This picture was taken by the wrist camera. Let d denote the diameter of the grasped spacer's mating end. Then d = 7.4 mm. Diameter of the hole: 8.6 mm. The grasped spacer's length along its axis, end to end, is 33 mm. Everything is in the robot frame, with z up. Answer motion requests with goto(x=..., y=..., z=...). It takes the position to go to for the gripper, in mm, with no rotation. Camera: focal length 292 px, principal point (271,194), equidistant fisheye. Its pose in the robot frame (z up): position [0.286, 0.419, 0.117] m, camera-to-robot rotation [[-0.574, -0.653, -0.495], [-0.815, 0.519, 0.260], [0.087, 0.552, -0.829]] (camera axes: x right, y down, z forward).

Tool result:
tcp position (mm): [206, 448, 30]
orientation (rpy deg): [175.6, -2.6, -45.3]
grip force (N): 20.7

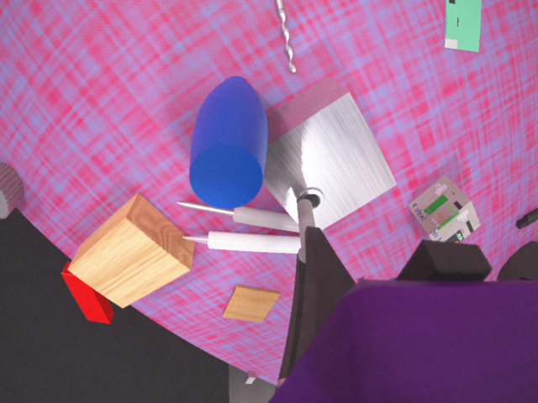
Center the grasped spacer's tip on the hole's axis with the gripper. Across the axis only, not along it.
goto(x=203, y=445, z=30)

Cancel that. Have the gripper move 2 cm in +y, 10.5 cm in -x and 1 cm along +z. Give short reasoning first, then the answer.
Now at [206, 448, 30]
Move by [-105, 20, 10]
x: 206 - 105 = 101
y: 448 + 20 = 468
z: 30 + 10 = 40
=> goto(x=101, y=468, z=40)
